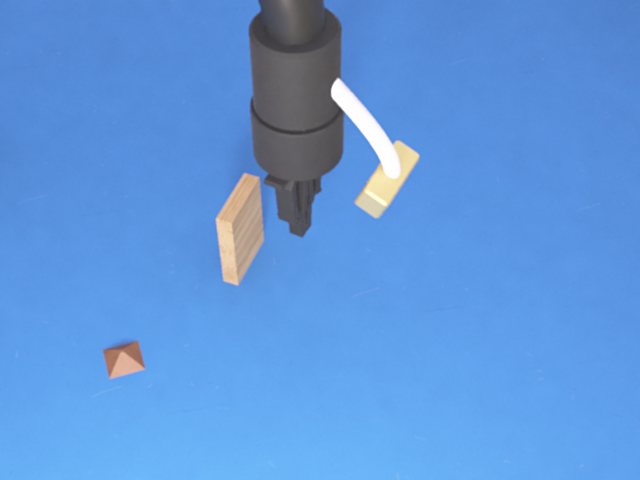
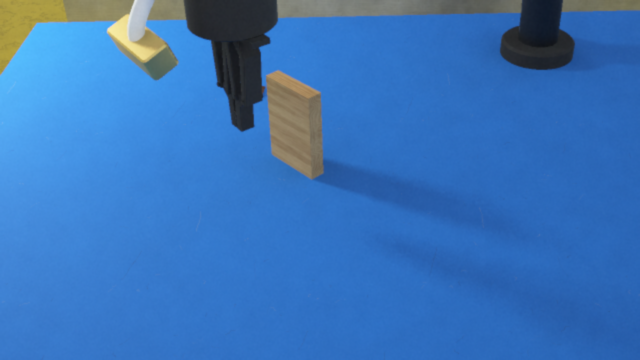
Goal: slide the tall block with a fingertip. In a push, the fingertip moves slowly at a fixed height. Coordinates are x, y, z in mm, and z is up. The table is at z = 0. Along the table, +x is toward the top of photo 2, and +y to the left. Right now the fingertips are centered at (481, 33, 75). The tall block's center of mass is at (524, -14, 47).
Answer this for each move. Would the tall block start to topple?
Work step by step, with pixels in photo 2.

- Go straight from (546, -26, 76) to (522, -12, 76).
Center of mass: (295, 125)
Path: (306, 89) to (292, 101)
The push is 76 mm up, and the edge of the base is 9 mm past the center of mass.
Tipping takes table friction over about 0.1, and most tables have more.
Answer: Yes.
